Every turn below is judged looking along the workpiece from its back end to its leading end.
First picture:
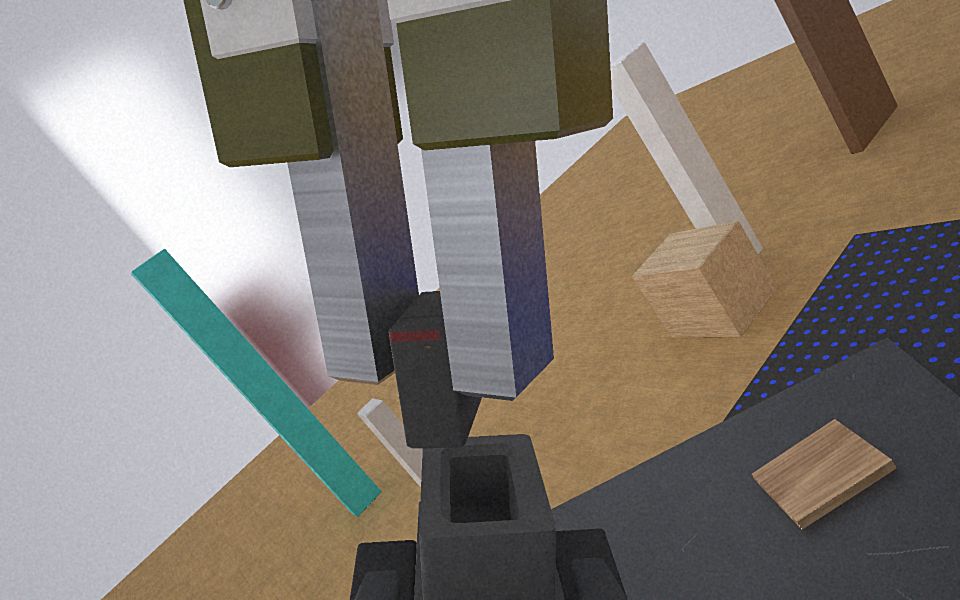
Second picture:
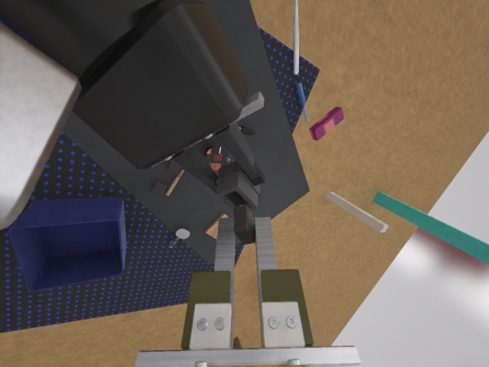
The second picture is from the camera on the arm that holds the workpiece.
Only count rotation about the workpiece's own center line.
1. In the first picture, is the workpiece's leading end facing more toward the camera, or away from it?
away
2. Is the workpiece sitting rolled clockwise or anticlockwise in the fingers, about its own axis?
anticlockwise
